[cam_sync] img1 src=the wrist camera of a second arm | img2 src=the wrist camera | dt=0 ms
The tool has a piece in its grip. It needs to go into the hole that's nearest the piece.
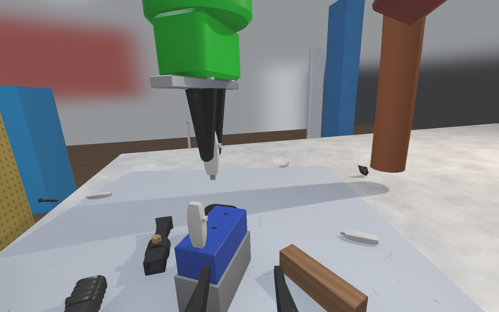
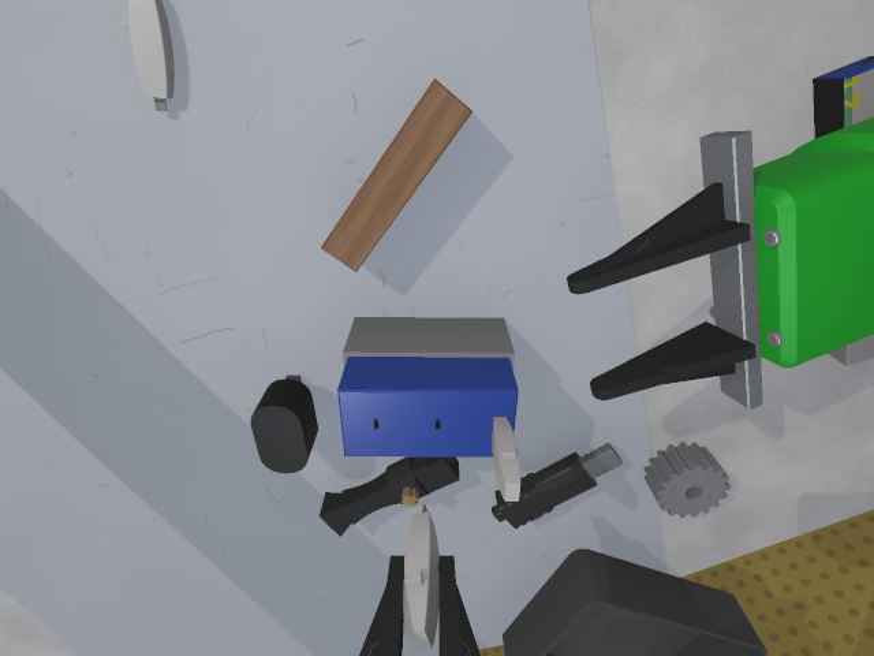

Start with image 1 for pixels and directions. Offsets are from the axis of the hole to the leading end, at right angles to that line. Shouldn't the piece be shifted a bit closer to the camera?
Yes
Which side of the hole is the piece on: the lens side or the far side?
the far side
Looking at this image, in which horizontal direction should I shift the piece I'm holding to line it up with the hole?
To the left.
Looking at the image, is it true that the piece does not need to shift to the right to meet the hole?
Yes
